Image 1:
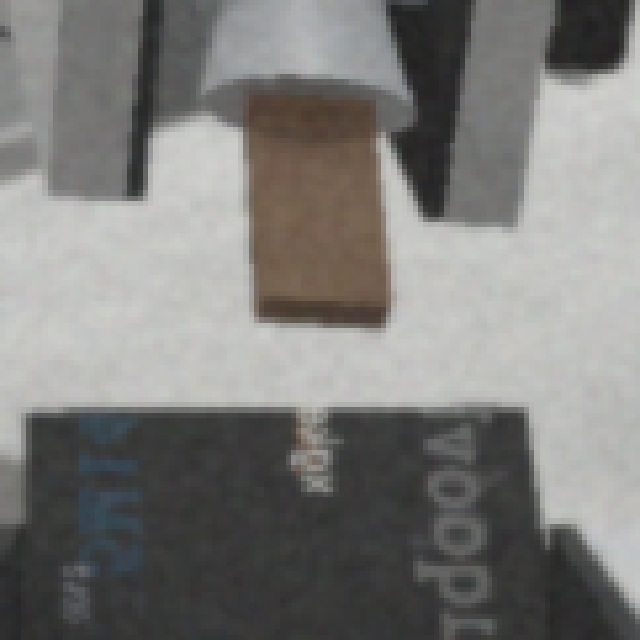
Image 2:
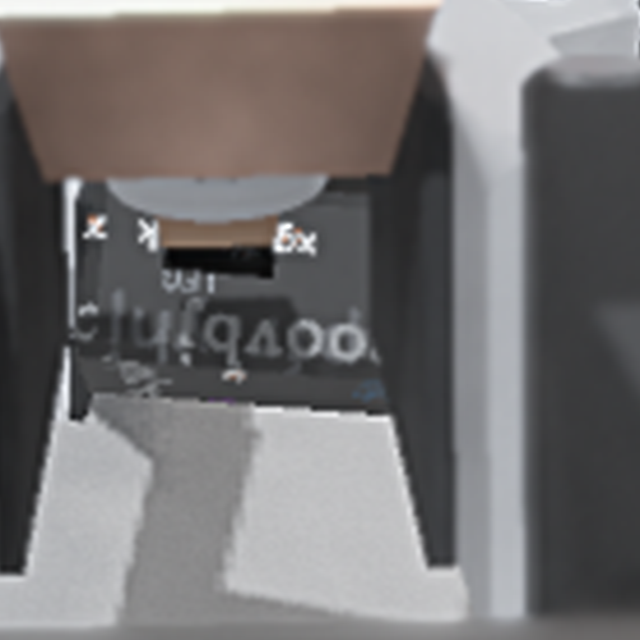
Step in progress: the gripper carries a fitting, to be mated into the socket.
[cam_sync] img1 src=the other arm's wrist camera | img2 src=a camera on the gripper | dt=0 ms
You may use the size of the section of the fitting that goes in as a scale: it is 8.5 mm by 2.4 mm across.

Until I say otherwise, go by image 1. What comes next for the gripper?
Turn the fitting 6 deg clockwise, as seen from its rear end. Then push it straight in.
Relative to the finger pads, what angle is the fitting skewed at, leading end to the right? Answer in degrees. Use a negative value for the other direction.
0
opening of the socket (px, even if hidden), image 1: (333,459)
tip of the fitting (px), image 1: (323,314)
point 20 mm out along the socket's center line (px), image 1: (315,213)
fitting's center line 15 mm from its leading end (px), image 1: (310,142)
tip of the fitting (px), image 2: (218,230)
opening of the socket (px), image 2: (219,257)
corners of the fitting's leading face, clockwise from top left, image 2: (163,217), (272,214), (273,244), (163,247)
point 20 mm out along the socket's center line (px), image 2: (218,205)
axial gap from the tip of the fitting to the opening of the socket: 0.0115 m
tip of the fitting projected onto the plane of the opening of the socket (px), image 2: (218,259)
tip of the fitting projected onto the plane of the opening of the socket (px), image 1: (334,460)
